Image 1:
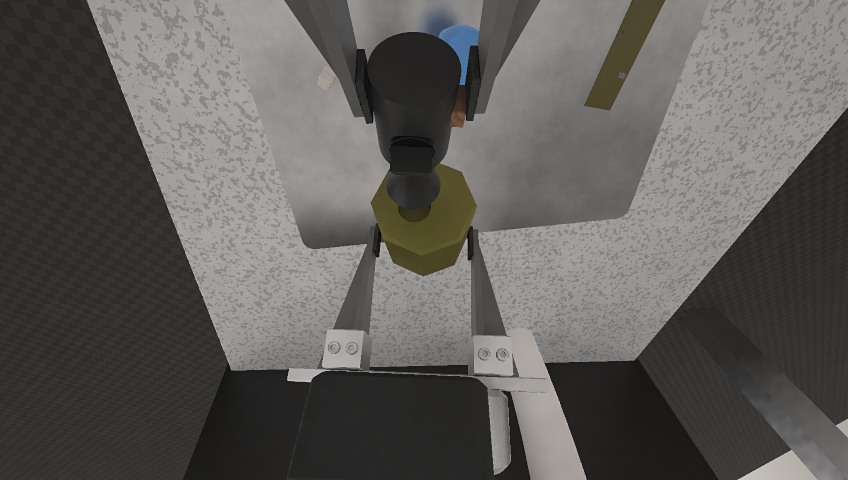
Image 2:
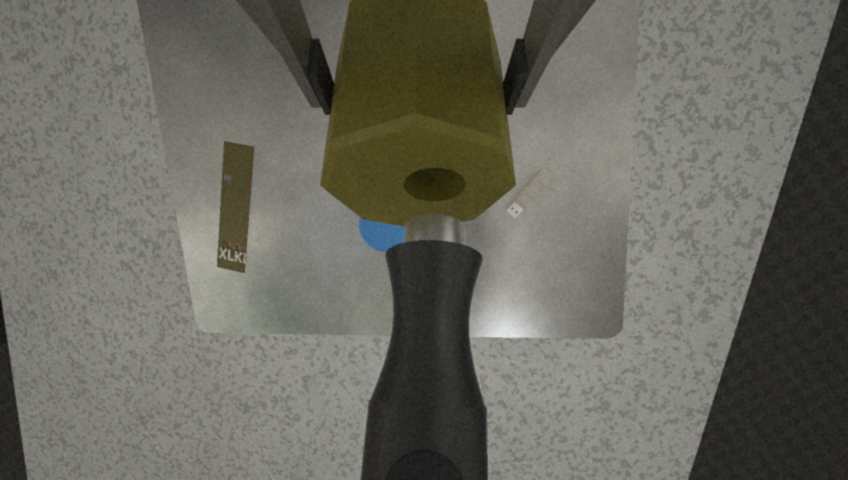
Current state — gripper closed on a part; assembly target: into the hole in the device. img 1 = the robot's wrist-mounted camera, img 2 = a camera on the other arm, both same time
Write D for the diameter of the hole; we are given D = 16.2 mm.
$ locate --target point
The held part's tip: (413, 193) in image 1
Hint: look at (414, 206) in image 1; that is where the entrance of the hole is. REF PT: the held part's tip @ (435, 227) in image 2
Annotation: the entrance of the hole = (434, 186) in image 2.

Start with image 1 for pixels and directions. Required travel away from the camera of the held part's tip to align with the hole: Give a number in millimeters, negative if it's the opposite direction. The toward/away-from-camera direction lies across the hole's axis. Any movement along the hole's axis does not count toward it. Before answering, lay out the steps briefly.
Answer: Image 1: tip at (413, 193), hole at (414, 206)
Image 2: tip at (435, 227), hole at (434, 186)
Let g be the gap along the axis, d the offset away from image 1's camera, and s the offset to the right in image 1
s ≈ 0.2 mm
In image 1 it looks 6.3 mm out along the axis: 0.4 g + 0.91 d = 6.3
In image 2 it looks 10.3 mm out along the axis: 0.85 g + 0.53 d + 0.06 s = 10.3
Solving: g = 10.7 mm, d = 2.2 mm
=> -2.2
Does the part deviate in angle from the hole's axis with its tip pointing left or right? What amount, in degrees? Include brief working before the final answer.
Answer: Tip at (413, 193)
50 mm back along its center line: (414, 124)
If it were straight, that would be at (405, 123)
The difference has a component of 8.1 px right
At about 3.12 px/mm, that's 8.1 / 3.12 = 2.6 mm
Its rear end leans asin(2.6 / 50) = 3° that way, so its tip points left
=> Left, 3°
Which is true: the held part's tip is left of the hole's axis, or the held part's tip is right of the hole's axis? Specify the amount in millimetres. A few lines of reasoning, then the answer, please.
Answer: Tip at (413, 193), hole at (414, 206)
Gap along the axis ≈ 10.8 mm
Pushed straight in, it lands at (414, 202)
Its miss has a component of 0.5 px right
Scale that way ≈ 2.05 px/mm
Offset = 0.5 / 2.05 = 0.2 mm
=> Right, 0.2 mm
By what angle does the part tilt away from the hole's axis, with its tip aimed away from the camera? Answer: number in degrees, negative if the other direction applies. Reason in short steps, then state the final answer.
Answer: Tip at (413, 193)
50 mm back along its center line: (414, 124)
If it were straight, that would be at (405, 123)
The difference has a component of 0.9 px toward the camera
At about 2.64 px/mm, that's 0.9 / 2.64 = 0.3 mm
Its rear end leans asin(0.3 / 50) = 0° that way
=> 0
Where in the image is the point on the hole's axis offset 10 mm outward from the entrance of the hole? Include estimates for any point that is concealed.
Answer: (413, 197)
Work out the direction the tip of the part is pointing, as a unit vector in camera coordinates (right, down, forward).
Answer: [-0.03, 0.31, 0.95]
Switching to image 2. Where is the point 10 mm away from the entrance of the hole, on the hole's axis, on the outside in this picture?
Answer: (435, 220)
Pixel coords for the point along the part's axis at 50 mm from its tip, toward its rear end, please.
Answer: (425, 457)
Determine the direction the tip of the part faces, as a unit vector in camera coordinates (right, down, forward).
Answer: [0.05, -0.92, 0.39]
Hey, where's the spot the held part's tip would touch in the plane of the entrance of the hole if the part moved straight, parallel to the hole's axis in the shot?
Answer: (434, 190)
